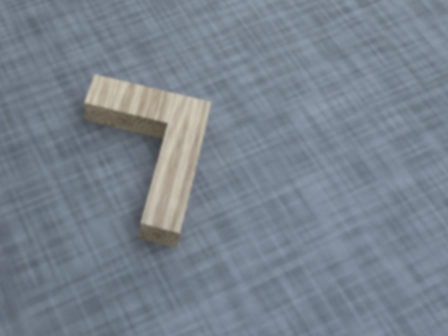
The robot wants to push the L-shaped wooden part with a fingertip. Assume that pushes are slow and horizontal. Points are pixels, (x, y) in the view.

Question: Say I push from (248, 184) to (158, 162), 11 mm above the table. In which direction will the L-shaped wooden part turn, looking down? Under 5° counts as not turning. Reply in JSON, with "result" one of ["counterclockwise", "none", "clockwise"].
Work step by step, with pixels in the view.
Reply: In the view, it goes mostly left.
The center of mass is at (158, 144).
The push's line passes below the center of mass.
Pushing left, below the center of mass, turns it clockwise.
Answer: {"result": "clockwise"}
